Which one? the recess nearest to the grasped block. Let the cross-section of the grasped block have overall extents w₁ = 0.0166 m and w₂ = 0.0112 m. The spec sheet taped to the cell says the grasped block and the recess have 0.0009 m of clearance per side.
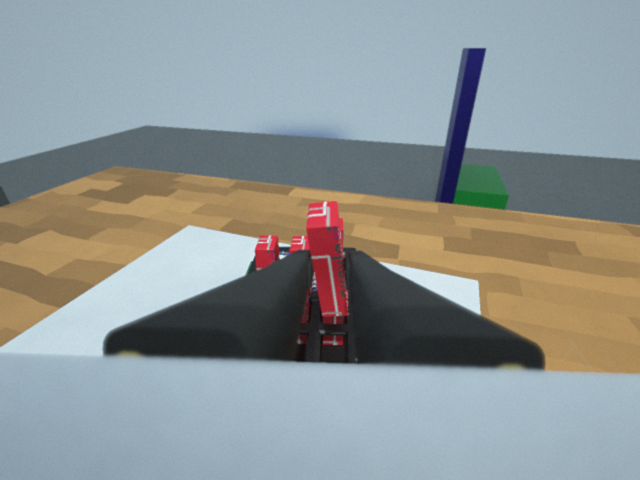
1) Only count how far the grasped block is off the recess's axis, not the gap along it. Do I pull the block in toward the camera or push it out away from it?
Push it out away from the camera, 1 mm.
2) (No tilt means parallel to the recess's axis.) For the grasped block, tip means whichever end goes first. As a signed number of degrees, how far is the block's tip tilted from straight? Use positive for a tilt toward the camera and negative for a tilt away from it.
-7°
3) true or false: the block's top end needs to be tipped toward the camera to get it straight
false
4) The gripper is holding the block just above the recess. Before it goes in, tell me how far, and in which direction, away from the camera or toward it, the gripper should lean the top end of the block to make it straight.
7 degrees, away from the camera
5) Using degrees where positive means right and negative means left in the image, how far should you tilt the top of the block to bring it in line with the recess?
7°
